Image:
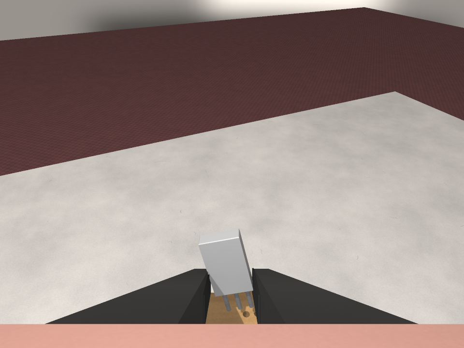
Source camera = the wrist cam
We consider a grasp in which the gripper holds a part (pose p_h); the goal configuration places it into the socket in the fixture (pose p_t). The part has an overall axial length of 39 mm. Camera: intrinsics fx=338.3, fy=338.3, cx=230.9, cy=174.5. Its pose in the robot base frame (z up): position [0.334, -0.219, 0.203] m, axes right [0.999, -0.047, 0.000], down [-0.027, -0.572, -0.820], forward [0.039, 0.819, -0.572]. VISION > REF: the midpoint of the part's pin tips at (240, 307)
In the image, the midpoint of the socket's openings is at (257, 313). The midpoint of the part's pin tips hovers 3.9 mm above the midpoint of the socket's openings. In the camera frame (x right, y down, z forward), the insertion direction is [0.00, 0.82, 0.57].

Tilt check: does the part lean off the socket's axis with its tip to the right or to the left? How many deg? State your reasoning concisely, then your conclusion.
Tip at (240, 307)
30 mm back along its center line: (224, 254)
If it were straight, that would be at (241, 262)
The difference has a component of 17.9 px to the left
At about 2.52 px/mm, that's 17.9 / 2.52 = 7.1 mm
Its upper end leans asin(7.1 / 30) = 14° that way, so its tip points to the right
Answer: right, 14 deg
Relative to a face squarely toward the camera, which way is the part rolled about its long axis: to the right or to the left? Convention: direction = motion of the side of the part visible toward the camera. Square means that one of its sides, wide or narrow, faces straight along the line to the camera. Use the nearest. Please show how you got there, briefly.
Across its tip, its midline runs from (226, 309) to (253, 305)
Square to the camera, that would run from (227, 312) to (253, 303)
So it's rolled about 13° to the left
Answer: left
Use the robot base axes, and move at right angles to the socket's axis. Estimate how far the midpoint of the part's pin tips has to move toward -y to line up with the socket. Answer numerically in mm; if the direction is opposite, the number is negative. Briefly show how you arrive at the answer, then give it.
Move to the right ≈ 7.8 mm, along [0.99, -0.13, 0.00]
Move further from the camera ≈ 0.6 mm, along [0.13, 0.99, 0.00]
y: 7.8 × -0.13 + 0.6 × 0.99 = -0.4 mm
Answer: 0.4
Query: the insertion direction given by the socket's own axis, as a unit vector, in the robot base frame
[0.00, 0.00, -1.00]
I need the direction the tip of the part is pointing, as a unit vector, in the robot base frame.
[0.22, -0.17, -0.96]
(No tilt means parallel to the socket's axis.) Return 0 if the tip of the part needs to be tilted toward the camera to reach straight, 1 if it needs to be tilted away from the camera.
1
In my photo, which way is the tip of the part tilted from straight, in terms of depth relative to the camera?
Toward the camera
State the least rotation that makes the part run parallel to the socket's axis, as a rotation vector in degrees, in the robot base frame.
[10, 13, 0]
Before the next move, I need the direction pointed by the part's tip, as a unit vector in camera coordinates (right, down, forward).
[0.22, 0.88, 0.42]
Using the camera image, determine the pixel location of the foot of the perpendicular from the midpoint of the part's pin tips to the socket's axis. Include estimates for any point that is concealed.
(258, 308)
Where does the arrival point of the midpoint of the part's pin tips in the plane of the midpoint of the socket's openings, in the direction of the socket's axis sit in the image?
(240, 313)
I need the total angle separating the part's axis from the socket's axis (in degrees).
16 deg
